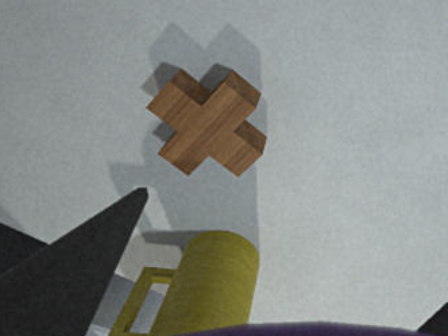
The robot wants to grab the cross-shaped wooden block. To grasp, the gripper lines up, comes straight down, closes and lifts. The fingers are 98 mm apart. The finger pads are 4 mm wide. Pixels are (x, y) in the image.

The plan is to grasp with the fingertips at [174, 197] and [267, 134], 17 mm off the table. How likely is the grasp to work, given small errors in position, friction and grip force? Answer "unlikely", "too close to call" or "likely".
likely
